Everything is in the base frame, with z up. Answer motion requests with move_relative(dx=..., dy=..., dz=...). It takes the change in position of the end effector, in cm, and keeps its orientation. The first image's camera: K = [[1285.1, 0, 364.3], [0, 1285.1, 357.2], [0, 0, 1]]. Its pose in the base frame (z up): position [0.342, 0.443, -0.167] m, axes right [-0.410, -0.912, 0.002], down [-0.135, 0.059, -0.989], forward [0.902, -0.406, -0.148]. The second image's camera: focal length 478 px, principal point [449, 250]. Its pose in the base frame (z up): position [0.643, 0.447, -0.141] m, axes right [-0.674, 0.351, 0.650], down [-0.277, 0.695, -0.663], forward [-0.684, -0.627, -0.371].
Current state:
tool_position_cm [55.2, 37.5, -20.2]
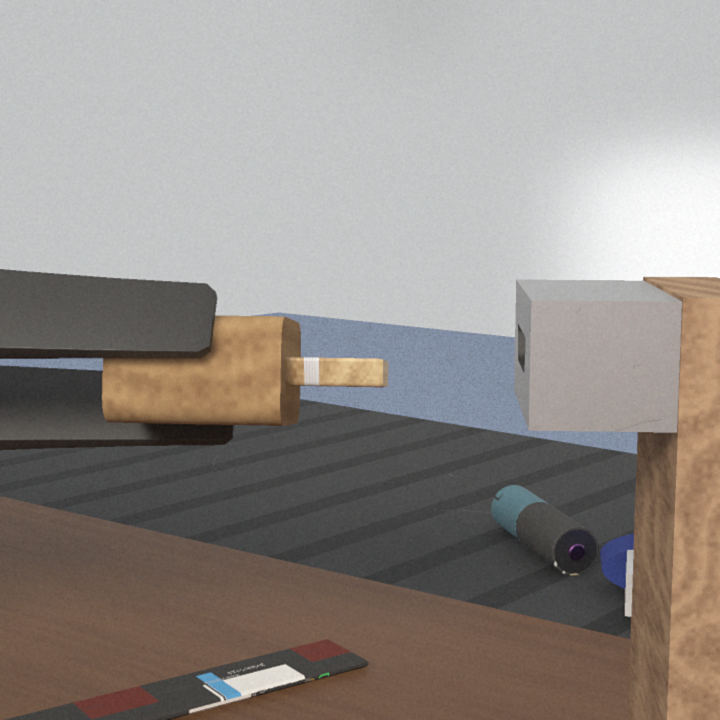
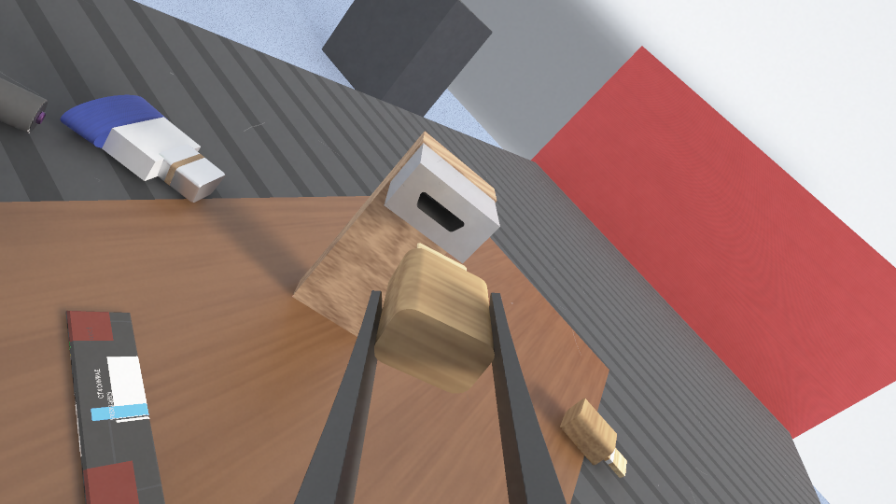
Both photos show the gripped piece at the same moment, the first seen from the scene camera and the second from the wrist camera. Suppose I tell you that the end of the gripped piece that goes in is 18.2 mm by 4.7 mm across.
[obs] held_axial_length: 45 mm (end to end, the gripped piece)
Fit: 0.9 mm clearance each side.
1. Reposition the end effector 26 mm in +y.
move_relative(dx=0.0, dy=2.6, dz=0.0)
